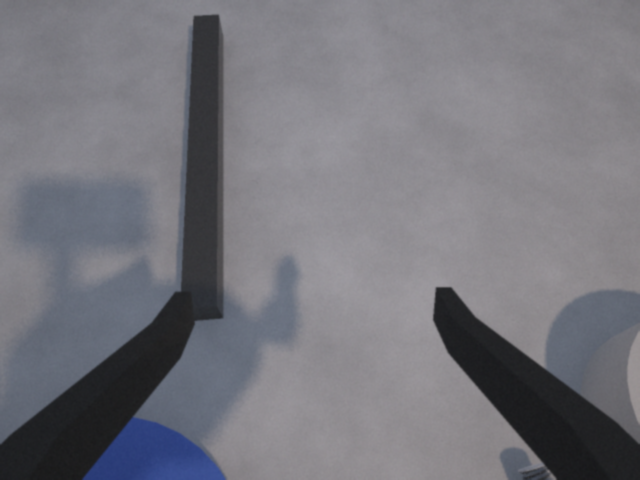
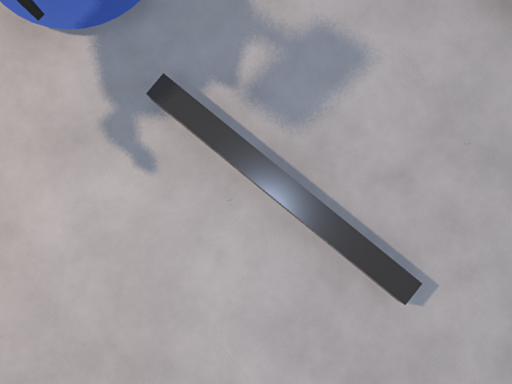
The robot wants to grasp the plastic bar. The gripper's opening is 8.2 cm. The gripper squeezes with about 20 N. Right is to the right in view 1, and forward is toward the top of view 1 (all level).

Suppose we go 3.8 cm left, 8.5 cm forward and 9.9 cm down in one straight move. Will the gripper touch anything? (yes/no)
no
